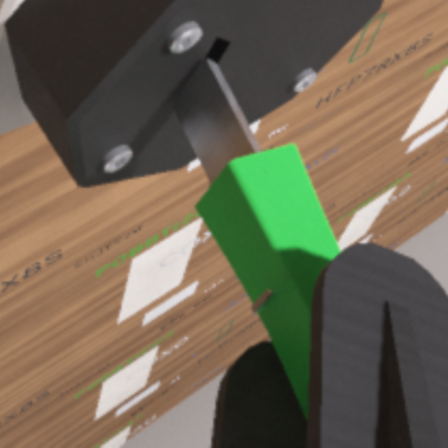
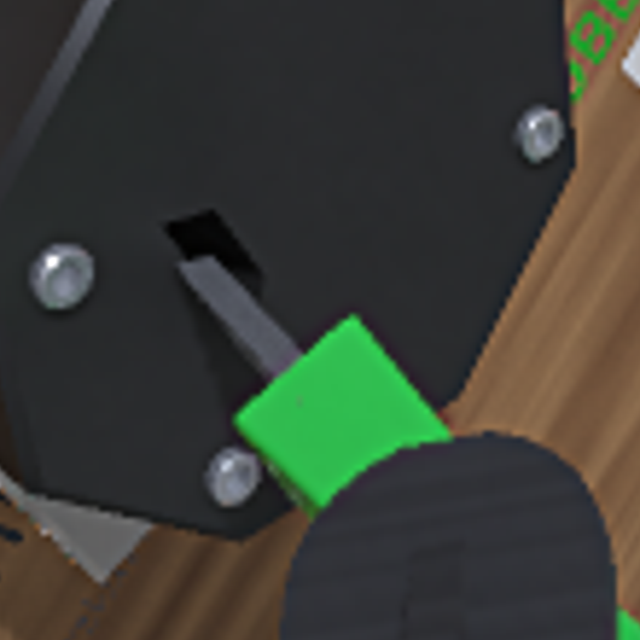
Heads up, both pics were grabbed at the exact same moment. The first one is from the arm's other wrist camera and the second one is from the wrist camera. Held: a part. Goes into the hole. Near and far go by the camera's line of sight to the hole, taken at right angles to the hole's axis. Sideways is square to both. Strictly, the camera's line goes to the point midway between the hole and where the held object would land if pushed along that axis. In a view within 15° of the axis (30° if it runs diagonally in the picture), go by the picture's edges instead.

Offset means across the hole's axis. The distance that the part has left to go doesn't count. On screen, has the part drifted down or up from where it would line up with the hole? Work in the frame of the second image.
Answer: Down
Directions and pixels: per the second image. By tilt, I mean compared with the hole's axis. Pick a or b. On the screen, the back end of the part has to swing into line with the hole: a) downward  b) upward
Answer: b
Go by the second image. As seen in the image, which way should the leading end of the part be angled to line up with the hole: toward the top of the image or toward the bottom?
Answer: bottom
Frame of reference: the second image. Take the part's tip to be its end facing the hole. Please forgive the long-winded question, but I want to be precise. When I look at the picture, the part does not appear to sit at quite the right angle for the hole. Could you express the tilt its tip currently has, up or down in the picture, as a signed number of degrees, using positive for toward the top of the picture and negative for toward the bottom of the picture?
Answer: +9°
